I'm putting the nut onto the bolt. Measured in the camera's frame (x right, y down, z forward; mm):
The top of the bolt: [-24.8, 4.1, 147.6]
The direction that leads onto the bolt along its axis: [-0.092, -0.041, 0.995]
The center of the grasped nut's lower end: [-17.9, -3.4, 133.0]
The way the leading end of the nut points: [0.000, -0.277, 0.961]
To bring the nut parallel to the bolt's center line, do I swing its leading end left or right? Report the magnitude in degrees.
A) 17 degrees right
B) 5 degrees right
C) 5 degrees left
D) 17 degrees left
C
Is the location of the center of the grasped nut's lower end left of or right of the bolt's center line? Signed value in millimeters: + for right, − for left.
5.5
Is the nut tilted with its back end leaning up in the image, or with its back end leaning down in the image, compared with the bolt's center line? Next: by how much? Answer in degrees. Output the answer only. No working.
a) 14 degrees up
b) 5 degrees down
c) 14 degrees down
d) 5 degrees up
c
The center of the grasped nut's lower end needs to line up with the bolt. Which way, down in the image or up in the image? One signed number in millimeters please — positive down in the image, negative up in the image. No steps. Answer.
8.1
